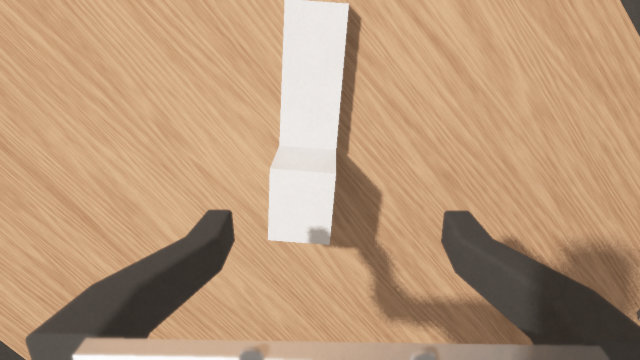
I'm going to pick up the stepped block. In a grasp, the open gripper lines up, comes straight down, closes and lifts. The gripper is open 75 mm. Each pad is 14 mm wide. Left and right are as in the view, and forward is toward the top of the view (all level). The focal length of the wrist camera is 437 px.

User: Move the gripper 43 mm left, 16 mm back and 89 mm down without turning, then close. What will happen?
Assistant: A finger hits the stepped block on the way in.

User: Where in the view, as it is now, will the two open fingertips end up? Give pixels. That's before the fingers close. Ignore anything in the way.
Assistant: (195, 177) and (327, 177)

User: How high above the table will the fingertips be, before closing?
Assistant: 17 mm
